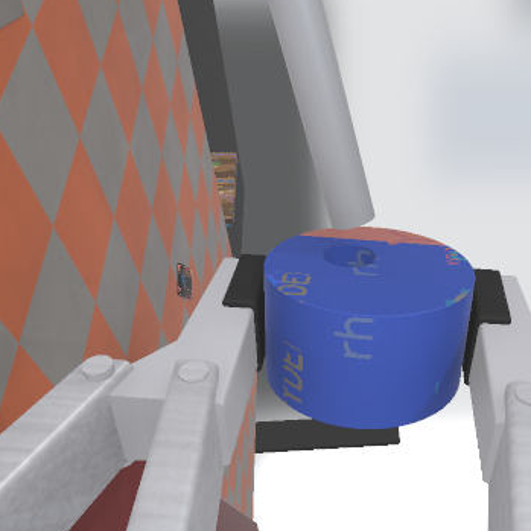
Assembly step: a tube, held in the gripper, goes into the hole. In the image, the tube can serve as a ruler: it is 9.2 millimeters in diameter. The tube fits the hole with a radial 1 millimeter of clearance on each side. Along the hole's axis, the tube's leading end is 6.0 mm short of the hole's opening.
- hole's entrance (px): (349, 255)
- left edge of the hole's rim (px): (321, 254)
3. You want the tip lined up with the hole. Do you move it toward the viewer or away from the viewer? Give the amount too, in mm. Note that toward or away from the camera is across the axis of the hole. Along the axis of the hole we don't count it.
toward, 4.3 mm
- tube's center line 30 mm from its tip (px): (313, 69)
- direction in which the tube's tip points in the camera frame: [0.23, 0.87, 0.43]
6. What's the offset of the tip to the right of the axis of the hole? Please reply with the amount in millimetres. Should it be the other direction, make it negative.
0.5
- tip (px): (353, 220)
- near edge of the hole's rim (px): (348, 267)
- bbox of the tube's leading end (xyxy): [331, 211, 375, 229]
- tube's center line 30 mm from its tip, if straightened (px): (360, 64)
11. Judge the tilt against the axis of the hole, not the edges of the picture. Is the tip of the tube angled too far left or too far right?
Too far right
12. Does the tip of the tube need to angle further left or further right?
Further left
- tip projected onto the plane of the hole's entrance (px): (351, 247)
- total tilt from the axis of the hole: 17 degrees
